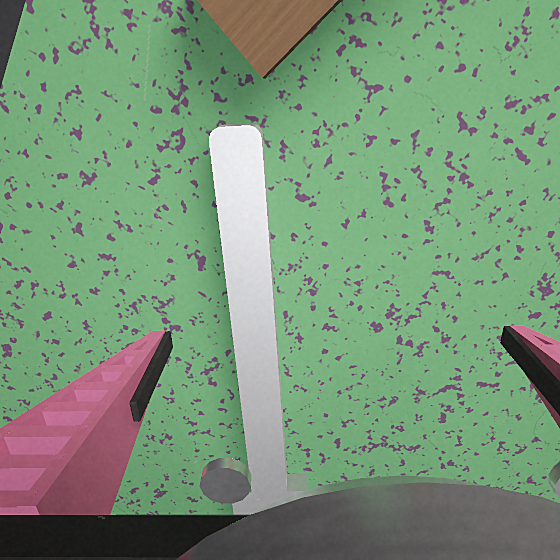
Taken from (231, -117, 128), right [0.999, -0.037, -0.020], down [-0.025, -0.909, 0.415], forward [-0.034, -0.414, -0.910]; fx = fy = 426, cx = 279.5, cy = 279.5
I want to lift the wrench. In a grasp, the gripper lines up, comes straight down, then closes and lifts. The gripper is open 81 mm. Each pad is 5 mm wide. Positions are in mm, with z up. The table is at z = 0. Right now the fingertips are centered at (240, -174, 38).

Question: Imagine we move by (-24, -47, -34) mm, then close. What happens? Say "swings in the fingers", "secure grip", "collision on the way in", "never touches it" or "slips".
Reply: secure grip

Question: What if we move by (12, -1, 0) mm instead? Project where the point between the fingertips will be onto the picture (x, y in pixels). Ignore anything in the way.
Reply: (383, 337)

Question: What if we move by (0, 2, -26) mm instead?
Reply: (326, 283)

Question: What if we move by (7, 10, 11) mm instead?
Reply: (373, 324)

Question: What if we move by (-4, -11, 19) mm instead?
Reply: (322, 428)

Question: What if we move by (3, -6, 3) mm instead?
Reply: (346, 362)
